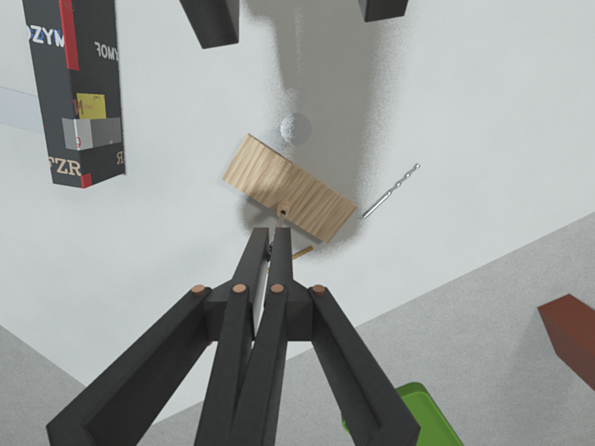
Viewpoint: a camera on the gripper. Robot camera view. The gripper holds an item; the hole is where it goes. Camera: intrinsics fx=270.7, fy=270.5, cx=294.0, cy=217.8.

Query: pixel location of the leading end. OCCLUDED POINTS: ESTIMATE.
(282, 216)
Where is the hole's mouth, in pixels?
(282, 212)
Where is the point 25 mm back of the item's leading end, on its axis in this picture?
(277, 230)
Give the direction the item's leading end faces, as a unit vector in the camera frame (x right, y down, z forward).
[0.07, -0.38, 0.92]
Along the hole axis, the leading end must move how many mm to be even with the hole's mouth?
6.7 mm
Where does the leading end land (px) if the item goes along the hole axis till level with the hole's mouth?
(282, 212)
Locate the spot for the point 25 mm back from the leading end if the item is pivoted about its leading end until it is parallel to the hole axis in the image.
(280, 230)
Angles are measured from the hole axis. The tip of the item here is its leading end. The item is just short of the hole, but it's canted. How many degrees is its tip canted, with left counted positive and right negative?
-4°
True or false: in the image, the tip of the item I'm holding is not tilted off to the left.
True
